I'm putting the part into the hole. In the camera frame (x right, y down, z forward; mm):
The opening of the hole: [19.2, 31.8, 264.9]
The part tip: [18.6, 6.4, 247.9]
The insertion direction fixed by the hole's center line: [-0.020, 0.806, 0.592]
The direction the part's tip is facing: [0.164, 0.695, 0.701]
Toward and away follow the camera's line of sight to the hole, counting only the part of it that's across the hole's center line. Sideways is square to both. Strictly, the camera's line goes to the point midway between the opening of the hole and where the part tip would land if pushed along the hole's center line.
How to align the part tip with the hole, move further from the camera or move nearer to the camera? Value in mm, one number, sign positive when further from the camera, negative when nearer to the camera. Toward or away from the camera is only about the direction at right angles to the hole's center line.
-1.2
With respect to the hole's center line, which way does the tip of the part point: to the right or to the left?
right
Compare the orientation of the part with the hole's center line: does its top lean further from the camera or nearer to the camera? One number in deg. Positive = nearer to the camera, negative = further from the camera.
+10
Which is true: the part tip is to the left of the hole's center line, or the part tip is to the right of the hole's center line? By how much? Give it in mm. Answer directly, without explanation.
1.3 mm left
